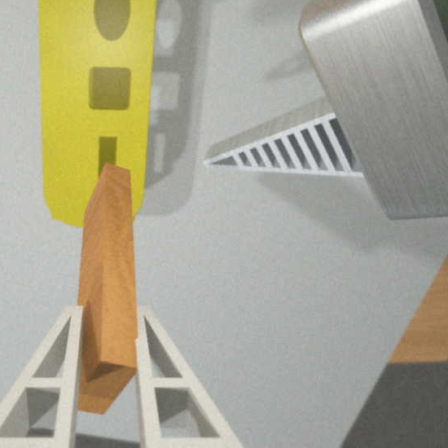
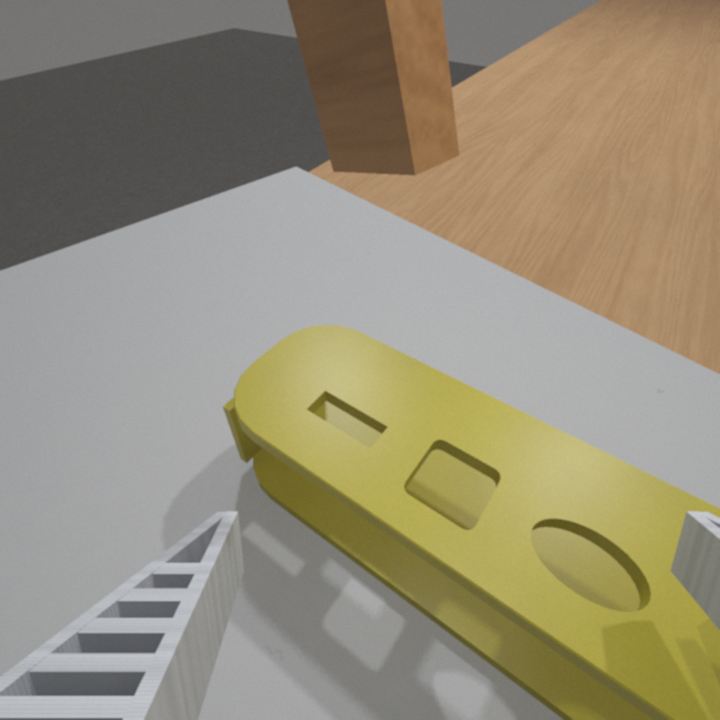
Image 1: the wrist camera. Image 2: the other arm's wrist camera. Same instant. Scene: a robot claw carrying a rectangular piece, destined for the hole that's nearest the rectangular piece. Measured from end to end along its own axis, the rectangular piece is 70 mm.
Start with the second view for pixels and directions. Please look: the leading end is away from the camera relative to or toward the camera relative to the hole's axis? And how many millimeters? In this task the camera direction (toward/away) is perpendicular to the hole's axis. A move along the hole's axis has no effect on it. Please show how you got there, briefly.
The second view: leading end at x=390, y=164, hole at x=346, y=417
The first view: leading end at x=106, y=191, hole at x=107, y=159
Let g be the gap along the axis, d the offset away from the second view's camera, and s the offset to the right in the second view
s ≈ 7.9 mm
In the second view it looks 39.9 mm out along the axis: 0.59 g + 0.8 d - 0.04 s = 39.9
In the first view it looks -0.7 mm across the axis (right is positive): -0.86 d - 0.51 s = -0.7
Solving: g = 73.4 mm, d = -3.9 mm
Answer: 3.9 mm toward
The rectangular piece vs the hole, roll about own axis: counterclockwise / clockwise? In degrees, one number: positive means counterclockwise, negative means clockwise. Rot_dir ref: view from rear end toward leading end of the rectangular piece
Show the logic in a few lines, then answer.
Across its leading end, its midline runs from x=369, y=173 to x=410, y=155
Matched to the hole, that would run from x=375, y=173 to x=404, y=156
So it's rolled about 18° clockwise
Answer: -18
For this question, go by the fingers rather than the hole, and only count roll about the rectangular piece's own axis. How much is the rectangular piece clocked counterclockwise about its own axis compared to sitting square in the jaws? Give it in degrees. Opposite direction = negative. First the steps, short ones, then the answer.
Across its leading end, its midline runs from x=369, y=173 to x=410, y=155
Square in the fingers, that would run from x=375, y=173 to x=403, y=156
So it's rolled about 20° clockwise
Answer: -20
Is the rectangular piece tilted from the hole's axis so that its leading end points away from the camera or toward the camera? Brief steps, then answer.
If it were straight, the rectangular piece would be seen about 68° from end-on
It's seen about 79° from end-on
Its rear end leans 79 - 68 = 11° away from the camera, so its leading end points toward the camera
Answer: Toward
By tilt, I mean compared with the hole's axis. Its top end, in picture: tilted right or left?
left
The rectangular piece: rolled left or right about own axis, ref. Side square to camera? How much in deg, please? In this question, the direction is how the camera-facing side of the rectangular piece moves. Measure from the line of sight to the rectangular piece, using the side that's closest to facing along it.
36 deg right
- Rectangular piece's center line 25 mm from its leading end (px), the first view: x=105, y=243
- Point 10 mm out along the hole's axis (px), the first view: x=107, y=164
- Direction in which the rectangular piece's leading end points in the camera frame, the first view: [0.01, -0.65, 0.76]
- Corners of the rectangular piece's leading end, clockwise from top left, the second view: x=333, y=171, x=371, y=156, x=459, y=155, x=415, y=175
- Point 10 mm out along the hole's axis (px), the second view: x=346, y=395
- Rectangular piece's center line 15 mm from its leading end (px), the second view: x=368, y=53
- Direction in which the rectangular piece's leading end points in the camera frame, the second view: [0.25, 0.80, 0.55]
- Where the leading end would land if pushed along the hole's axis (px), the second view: x=374, y=429
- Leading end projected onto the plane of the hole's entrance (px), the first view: x=105, y=141
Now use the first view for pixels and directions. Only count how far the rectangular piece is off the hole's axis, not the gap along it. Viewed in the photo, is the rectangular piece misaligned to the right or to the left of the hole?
Left
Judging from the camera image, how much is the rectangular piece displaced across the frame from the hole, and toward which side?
1.0 mm toward the left
